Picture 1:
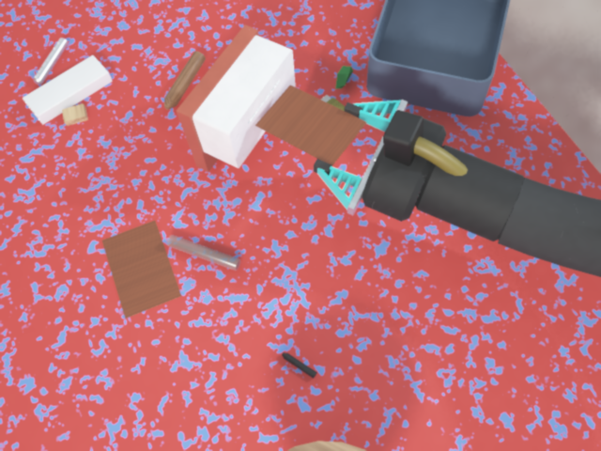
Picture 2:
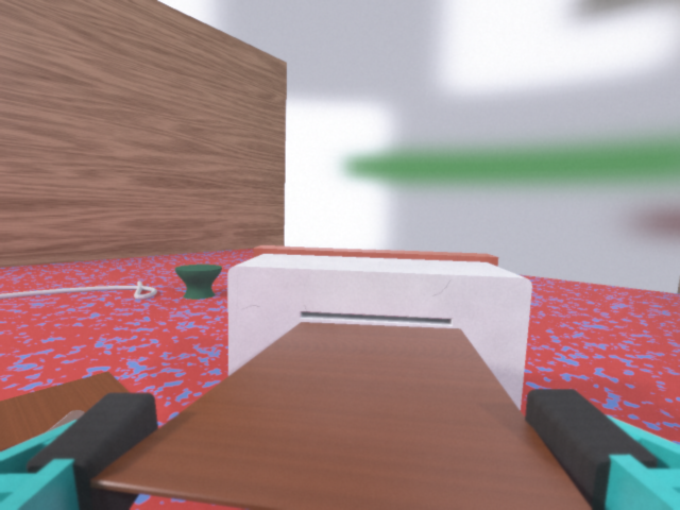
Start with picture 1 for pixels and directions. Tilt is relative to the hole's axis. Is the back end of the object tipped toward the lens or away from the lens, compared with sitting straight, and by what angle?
Toward the lens, 8°
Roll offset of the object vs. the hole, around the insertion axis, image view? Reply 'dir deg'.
ccw 2
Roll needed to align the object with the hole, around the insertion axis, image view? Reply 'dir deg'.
cw 2
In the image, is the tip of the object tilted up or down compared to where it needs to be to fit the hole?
up
